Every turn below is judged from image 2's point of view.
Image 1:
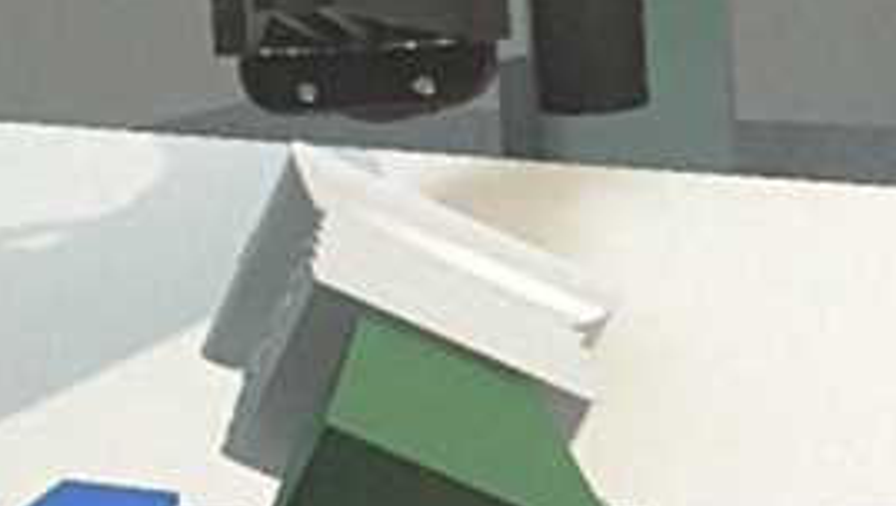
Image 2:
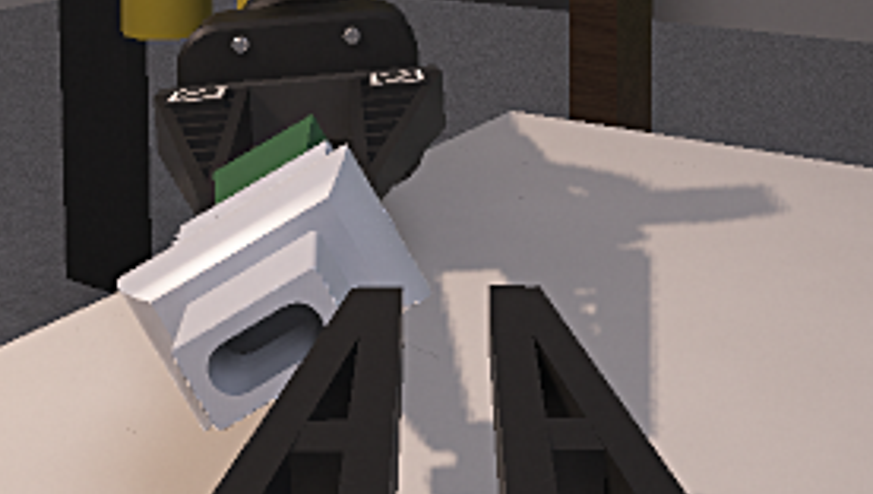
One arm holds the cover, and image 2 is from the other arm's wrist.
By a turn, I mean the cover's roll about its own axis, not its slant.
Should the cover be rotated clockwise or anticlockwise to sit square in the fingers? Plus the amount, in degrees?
26 degrees clockwise
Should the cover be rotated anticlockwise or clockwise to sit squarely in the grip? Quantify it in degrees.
26 degrees clockwise
